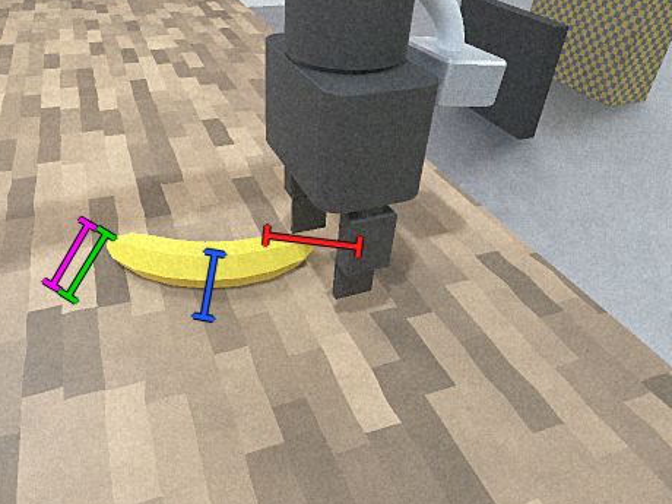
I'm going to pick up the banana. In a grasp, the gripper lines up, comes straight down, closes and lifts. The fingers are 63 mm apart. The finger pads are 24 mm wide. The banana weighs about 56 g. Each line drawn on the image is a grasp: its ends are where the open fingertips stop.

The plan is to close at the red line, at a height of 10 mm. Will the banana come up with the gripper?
No
